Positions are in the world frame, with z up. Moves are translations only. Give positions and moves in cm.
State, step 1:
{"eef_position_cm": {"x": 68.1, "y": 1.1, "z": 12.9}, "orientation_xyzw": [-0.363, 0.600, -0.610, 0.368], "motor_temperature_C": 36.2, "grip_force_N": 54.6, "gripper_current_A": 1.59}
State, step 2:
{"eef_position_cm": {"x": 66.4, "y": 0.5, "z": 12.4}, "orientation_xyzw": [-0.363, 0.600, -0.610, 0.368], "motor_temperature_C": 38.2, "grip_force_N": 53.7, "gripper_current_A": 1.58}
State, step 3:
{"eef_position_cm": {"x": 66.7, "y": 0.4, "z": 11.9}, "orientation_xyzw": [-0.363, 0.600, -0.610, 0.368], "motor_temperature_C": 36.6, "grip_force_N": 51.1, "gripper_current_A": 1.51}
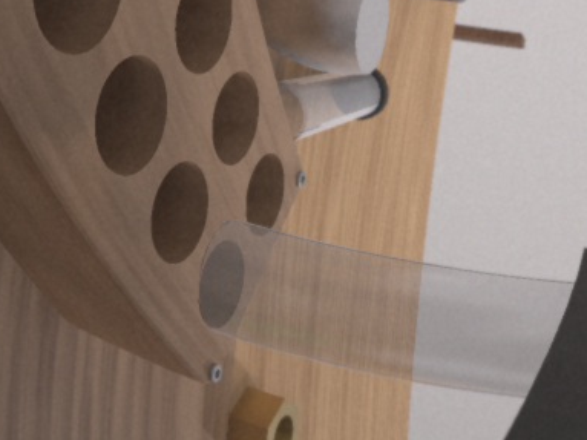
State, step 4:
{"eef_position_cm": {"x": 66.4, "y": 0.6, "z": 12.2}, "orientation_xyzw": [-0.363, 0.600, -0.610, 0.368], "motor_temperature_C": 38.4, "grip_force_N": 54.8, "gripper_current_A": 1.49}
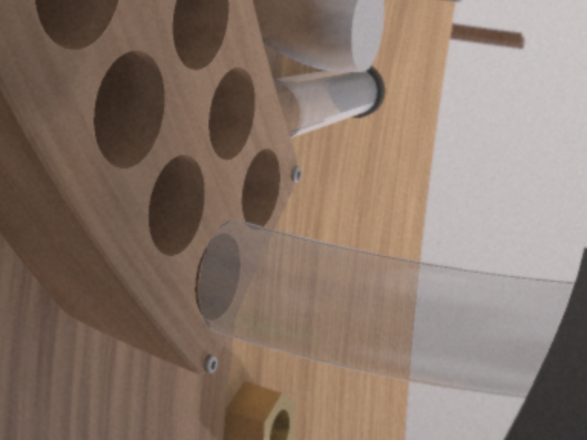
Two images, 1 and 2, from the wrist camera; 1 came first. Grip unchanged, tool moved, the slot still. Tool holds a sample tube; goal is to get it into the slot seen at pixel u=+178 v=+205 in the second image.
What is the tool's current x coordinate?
66.4 cm
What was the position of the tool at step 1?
{"x": 68.1, "y": 1.1, "z": 12.9}
